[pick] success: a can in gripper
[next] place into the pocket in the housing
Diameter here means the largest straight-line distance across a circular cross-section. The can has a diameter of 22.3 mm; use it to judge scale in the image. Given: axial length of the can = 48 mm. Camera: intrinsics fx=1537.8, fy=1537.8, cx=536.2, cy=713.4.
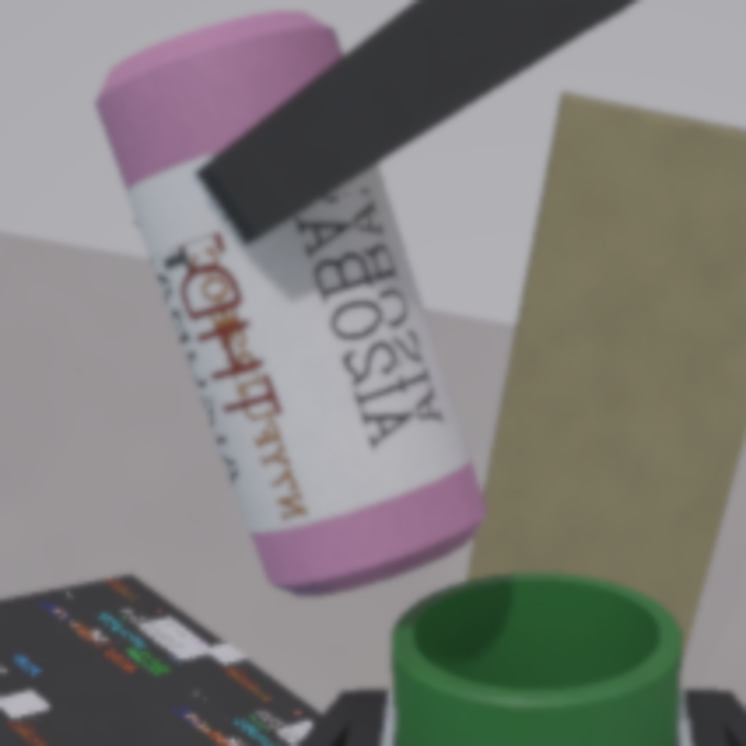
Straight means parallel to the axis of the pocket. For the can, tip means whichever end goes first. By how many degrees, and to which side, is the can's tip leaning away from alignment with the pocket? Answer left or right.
16 degrees, right
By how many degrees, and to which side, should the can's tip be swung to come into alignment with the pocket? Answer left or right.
16 degrees, left
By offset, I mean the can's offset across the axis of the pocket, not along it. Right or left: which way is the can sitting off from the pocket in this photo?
left
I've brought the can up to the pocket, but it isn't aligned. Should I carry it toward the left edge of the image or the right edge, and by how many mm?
The right edge, 14.6 mm
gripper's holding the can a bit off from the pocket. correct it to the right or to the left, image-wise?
to the right
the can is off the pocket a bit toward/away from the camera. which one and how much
away, 4.2 mm
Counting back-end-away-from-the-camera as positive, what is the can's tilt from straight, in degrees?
13 degrees
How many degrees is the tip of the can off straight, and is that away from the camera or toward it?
13°, toward the camera
